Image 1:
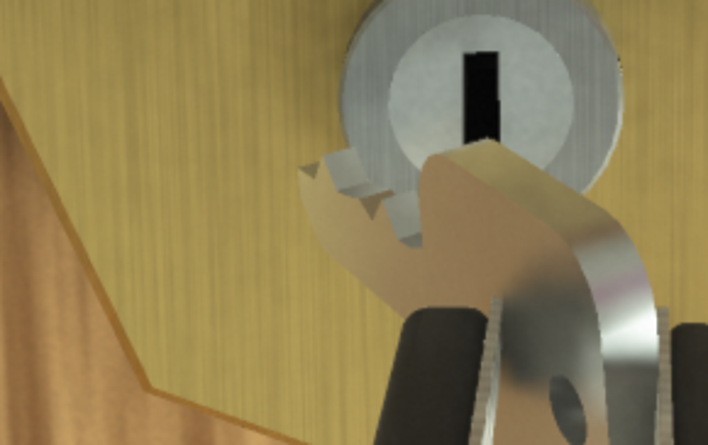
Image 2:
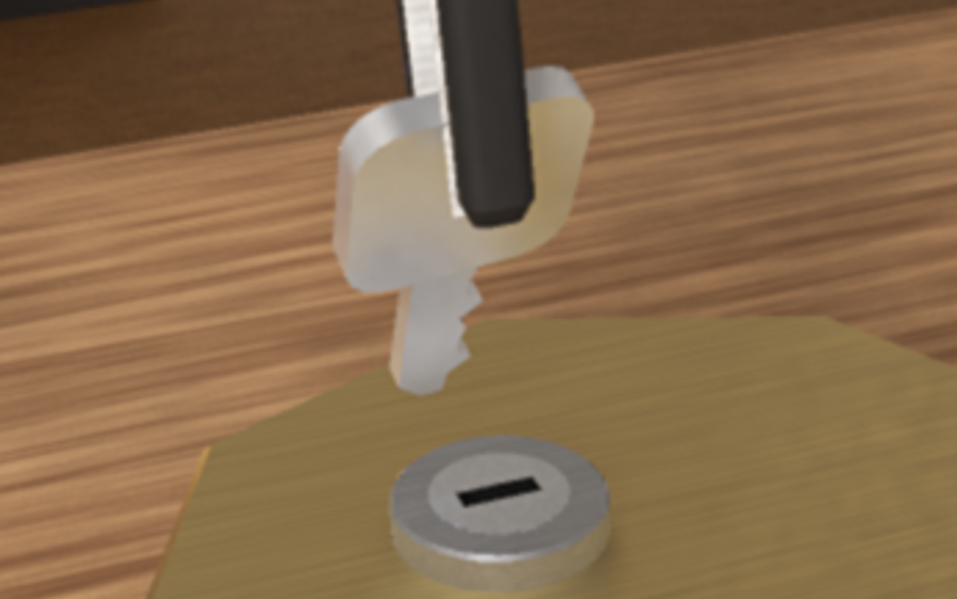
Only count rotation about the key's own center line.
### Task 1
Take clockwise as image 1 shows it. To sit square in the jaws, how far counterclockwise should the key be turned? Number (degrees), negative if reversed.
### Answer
-9
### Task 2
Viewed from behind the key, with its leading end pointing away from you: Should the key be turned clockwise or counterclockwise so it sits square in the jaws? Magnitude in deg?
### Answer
clockwise, 9 degrees
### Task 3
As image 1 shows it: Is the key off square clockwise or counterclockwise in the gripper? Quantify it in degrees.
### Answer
counterclockwise, 9 degrees
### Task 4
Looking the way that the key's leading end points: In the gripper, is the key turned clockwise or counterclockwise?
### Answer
counterclockwise
